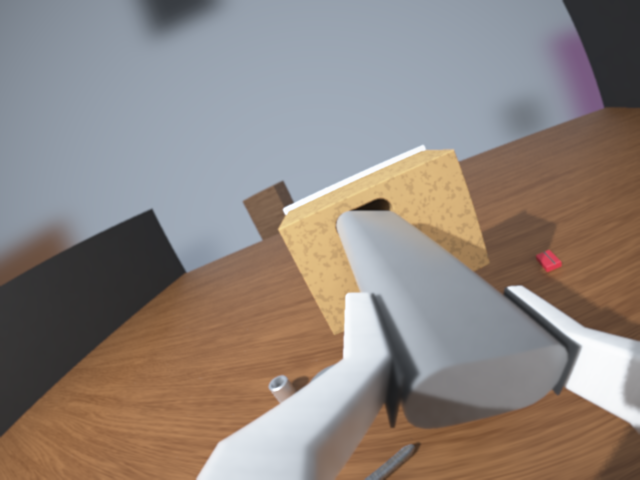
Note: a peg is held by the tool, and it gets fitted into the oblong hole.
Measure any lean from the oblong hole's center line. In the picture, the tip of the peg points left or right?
left
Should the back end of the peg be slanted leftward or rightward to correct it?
It should be slanted leftward.
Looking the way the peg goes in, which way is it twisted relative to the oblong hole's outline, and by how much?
Clockwise, 25°
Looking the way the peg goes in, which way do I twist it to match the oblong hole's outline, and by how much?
Counterclockwise, 25°
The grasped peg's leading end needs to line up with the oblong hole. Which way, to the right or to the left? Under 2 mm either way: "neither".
neither
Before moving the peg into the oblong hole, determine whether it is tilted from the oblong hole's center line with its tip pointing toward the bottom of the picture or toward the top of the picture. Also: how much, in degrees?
Up, 1°
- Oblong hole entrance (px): x=365, y=218
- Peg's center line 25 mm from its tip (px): x=381, y=239
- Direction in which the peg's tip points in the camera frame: [-0.04, -0.27, 0.96]
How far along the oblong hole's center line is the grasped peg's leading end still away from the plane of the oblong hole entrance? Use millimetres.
Can't tell exactly when looking along the axis: about 12 to 29 mm. A look from the side would help.
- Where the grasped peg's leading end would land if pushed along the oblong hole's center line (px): x=365, y=218
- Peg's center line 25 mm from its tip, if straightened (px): x=379, y=238
